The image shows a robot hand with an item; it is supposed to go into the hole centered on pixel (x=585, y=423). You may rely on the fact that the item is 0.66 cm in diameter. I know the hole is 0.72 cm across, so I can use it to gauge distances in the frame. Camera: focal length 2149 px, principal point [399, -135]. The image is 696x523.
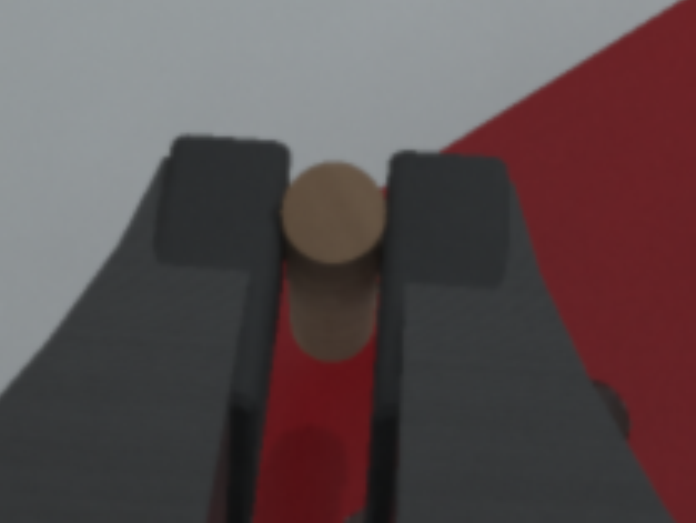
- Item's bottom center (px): [332, 319]
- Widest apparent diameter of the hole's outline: 92 px
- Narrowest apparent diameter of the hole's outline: 88 px
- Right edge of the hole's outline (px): [630, 422]
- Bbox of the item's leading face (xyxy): [290, 278, 373, 361]
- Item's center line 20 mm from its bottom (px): [333, 263]
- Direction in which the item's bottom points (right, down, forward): [-0.03, 0.39, 0.92]
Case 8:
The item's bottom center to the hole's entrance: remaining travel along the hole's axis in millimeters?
Can't tell exactly from nearly end-on: about 0 to 12 mm. A side view would help.
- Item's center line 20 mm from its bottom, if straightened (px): [313, 266]
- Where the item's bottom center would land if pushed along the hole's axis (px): [339, 339]
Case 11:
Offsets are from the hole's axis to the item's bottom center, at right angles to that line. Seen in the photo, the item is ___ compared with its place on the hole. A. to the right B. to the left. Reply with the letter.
B
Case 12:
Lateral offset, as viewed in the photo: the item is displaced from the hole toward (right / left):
Left
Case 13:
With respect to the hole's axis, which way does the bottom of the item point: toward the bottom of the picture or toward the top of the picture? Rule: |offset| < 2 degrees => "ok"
ok
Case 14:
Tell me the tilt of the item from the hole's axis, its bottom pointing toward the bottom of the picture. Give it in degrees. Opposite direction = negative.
0.5
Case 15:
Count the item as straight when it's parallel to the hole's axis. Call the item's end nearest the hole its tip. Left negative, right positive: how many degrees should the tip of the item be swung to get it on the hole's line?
4.0°
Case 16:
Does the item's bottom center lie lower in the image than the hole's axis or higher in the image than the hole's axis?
Higher
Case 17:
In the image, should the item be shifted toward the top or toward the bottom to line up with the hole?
Toward the bottom
